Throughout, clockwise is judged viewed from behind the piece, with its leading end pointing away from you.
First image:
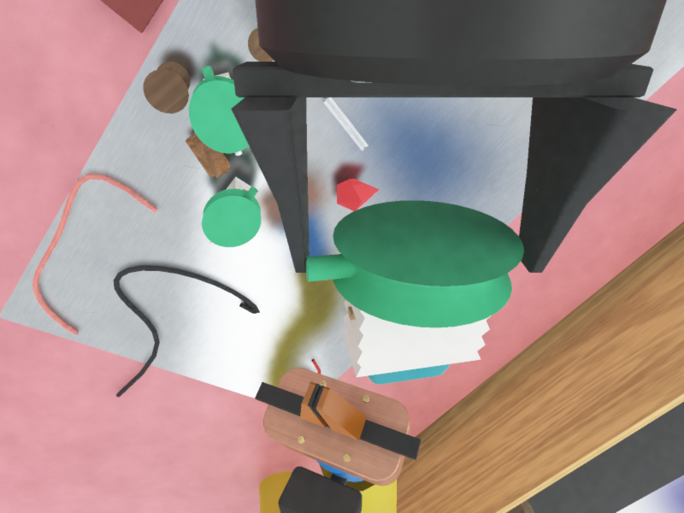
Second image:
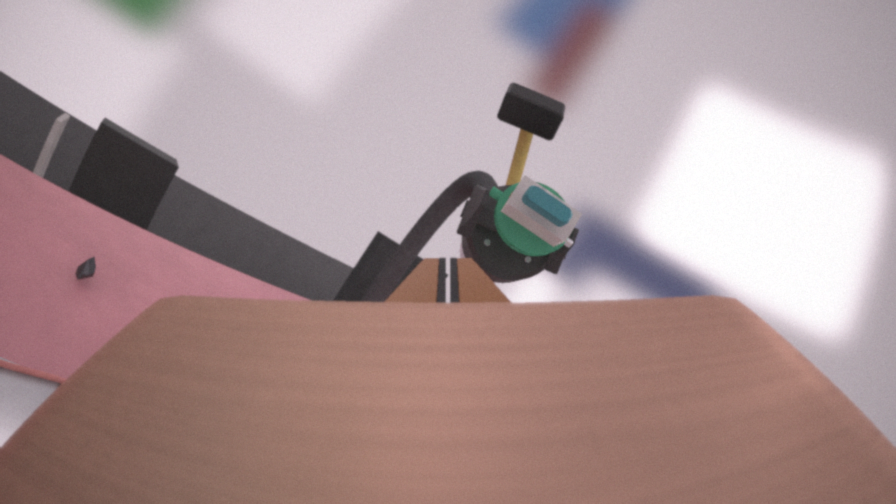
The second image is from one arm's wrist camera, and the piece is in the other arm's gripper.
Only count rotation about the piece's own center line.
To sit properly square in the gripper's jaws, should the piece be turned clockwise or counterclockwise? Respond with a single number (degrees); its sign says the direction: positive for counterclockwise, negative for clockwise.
-12

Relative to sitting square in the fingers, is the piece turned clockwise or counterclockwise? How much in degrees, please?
counterclockwise, 12°
